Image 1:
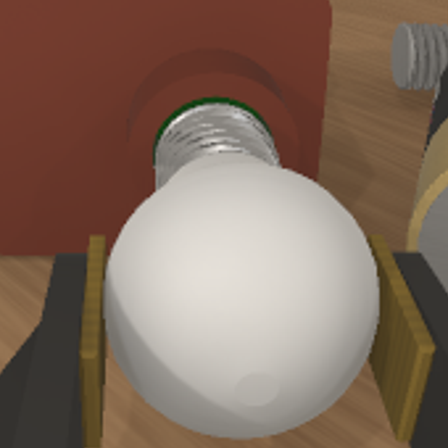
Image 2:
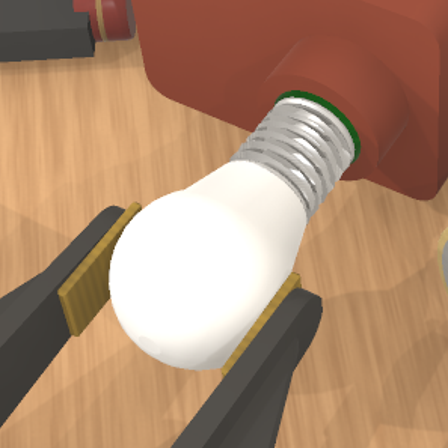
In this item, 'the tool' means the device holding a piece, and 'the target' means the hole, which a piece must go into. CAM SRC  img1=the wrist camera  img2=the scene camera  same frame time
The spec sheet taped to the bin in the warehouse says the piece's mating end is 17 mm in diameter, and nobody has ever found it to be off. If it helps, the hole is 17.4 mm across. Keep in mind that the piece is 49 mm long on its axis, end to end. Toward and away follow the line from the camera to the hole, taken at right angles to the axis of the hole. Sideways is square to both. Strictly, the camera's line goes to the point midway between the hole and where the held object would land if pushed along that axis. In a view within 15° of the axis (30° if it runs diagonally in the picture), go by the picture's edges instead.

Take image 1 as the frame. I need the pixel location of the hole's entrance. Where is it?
[213, 154]

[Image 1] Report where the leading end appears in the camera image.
[214, 156]

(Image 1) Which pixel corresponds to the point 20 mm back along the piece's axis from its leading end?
[227, 227]

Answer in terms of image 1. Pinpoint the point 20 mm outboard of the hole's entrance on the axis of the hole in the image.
[227, 223]

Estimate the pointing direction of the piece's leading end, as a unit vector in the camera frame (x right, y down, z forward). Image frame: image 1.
[0.01, -0.48, 0.88]

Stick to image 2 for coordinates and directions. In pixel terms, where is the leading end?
[314, 131]

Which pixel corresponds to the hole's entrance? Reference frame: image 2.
[316, 129]

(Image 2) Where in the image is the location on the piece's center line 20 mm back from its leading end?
[252, 211]

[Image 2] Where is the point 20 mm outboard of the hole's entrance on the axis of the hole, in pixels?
[255, 208]

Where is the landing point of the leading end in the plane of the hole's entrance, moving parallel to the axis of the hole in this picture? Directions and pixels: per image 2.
[316, 129]

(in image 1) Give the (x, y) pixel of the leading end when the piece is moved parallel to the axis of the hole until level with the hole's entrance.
[214, 154]

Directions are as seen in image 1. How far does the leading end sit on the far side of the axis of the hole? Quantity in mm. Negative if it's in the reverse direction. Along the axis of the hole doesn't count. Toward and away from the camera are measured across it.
0.0
